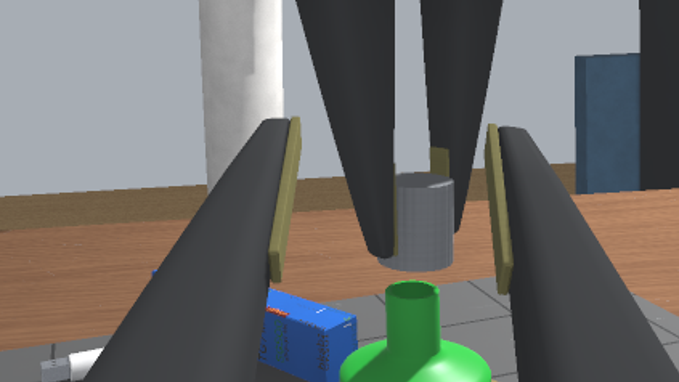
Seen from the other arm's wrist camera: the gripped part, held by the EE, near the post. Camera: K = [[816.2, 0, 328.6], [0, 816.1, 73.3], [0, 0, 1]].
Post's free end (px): (411, 289)
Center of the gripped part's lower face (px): (414, 260)
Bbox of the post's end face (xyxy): [384, 280, 439, 299]
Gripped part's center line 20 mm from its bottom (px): (415, 193)
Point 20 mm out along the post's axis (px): (409, 223)
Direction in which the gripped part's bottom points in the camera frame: [0.01, 1.00, 0.07]
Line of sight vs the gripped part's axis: 73°
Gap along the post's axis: 9 mm
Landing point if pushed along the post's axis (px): (415, 290)
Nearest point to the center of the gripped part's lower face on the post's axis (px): (411, 259)
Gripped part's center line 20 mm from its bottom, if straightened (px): (412, 193)

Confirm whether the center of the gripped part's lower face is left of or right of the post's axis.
Right

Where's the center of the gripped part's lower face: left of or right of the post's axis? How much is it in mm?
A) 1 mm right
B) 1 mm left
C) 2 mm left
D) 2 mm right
A

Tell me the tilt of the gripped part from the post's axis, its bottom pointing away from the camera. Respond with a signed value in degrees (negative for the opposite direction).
-1

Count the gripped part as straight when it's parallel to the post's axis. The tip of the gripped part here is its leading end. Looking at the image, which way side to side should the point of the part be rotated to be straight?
Right

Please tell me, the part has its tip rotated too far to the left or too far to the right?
Too far to the left.
